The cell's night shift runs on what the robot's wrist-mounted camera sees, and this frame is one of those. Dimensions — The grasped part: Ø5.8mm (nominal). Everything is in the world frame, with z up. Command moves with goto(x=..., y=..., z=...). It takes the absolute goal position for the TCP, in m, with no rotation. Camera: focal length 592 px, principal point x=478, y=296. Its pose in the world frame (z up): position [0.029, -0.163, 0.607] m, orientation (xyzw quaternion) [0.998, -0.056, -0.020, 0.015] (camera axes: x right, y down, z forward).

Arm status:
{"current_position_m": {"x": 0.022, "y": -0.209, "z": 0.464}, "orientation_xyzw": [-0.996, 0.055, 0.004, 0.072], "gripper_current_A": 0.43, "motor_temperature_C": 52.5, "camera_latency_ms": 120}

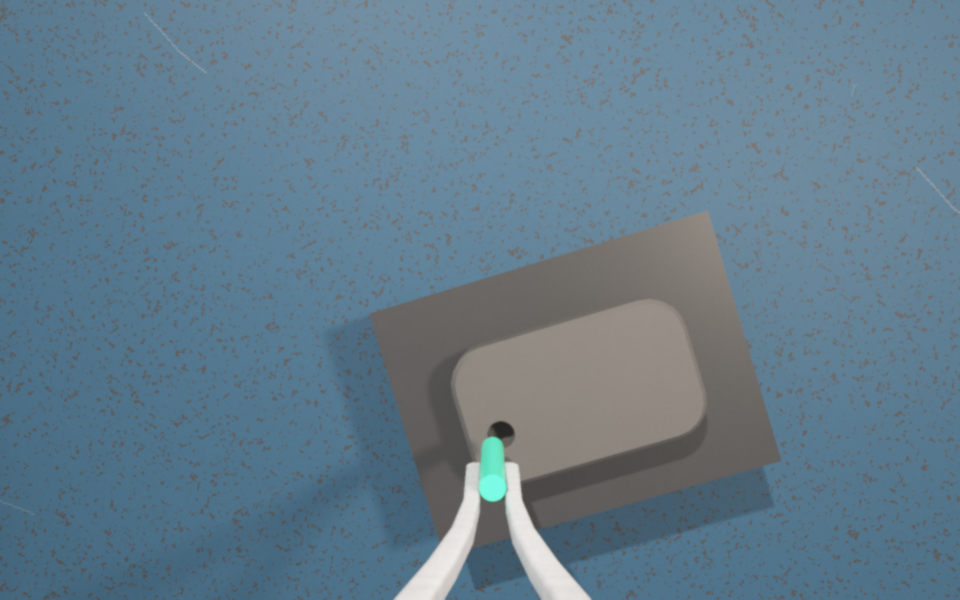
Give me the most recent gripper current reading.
0.43 A
